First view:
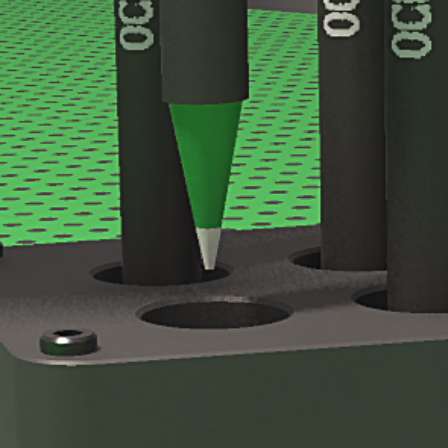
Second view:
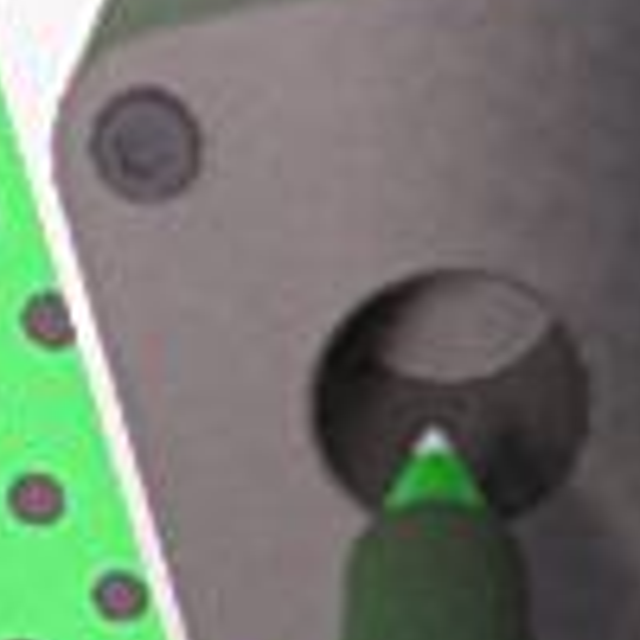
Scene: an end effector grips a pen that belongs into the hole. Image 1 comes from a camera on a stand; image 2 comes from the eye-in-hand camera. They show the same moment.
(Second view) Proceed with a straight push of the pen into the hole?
Yes. It's lined up and straight, so push it straight in.
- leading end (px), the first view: (209, 268)
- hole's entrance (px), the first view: (214, 312)
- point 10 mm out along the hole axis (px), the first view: (212, 218)
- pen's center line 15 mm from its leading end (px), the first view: (206, 125)
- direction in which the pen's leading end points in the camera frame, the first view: [0.06, 0.98, 0.18]
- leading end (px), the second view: (434, 438)
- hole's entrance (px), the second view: (451, 411)
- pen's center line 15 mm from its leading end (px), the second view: (435, 556)
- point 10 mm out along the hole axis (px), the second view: (453, 484)
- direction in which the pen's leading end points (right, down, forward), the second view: [0.01, -0.53, 0.85]
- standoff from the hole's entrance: 5 mm
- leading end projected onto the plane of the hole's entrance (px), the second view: (434, 404)
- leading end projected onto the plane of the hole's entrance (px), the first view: (210, 314)
